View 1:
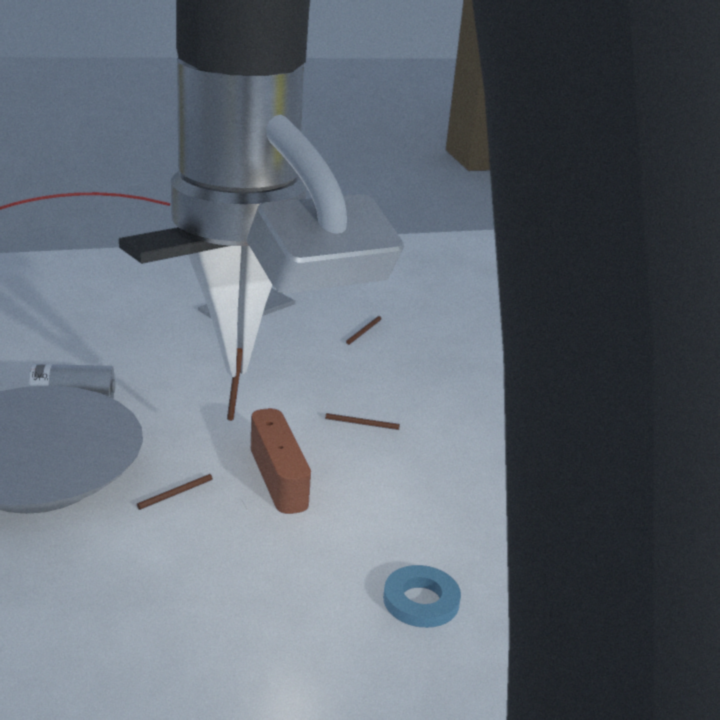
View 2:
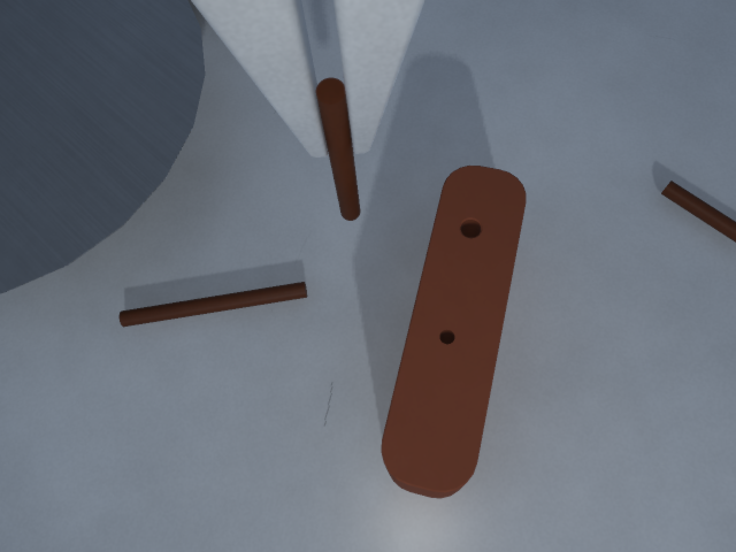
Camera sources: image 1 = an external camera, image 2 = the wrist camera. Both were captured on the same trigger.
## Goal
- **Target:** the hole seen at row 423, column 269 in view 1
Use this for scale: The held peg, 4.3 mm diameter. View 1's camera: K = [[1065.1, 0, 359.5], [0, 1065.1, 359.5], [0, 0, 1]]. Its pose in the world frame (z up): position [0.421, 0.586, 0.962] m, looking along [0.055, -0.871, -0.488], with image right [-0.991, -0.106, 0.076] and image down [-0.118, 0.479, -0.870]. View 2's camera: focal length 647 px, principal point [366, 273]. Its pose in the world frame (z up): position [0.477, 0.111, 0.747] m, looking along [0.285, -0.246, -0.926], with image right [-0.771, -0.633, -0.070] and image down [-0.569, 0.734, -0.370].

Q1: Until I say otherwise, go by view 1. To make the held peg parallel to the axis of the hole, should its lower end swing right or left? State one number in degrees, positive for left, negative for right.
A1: -5

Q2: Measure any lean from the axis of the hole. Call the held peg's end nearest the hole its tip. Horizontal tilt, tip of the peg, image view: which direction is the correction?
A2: Right

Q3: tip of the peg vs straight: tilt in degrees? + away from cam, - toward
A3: +5°

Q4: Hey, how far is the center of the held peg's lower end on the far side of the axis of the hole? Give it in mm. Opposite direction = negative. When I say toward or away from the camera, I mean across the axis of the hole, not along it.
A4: -13.4

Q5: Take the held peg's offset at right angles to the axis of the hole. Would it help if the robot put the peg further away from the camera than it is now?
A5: Yes

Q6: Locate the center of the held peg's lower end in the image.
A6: [230, 418]

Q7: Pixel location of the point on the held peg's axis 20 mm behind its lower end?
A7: [234, 391]

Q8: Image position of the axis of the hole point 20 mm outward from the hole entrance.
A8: [270, 394]

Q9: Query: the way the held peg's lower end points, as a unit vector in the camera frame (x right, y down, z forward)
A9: [-0.17, 0.82, 0.55]

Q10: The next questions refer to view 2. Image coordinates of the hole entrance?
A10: [470, 227]

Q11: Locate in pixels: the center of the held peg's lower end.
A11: [350, 211]

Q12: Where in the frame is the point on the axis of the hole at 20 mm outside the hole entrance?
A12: [478, 184]

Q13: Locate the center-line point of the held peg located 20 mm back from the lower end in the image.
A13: [344, 173]

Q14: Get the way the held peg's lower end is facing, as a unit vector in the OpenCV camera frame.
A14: [0.03, 0.26, 0.97]

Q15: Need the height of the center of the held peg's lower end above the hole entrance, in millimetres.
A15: 11.1

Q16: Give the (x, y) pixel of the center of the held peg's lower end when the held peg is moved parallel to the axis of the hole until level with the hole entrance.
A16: [355, 233]

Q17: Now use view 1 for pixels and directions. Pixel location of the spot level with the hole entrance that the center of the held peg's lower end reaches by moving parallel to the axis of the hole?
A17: [230, 434]

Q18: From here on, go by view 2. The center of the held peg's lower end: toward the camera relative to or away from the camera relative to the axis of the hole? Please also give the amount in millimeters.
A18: 1.0 mm toward

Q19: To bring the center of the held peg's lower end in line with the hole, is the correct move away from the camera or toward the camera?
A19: Away

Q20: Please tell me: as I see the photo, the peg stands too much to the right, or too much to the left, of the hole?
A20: Too much to the left
